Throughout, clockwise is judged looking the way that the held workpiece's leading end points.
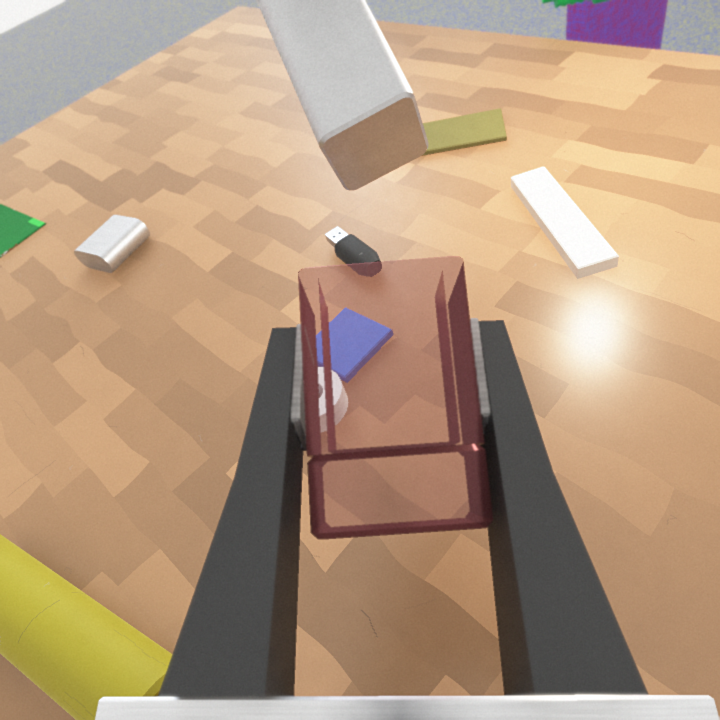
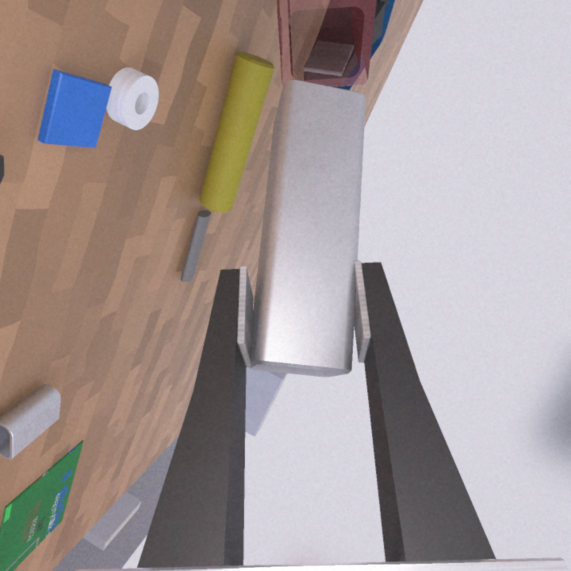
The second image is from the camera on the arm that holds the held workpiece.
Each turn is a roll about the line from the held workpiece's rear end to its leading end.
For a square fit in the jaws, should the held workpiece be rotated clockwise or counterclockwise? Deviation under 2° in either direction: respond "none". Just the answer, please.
counterclockwise
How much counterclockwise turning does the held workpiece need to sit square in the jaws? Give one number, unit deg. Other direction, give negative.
12.6
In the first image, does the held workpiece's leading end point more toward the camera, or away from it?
toward
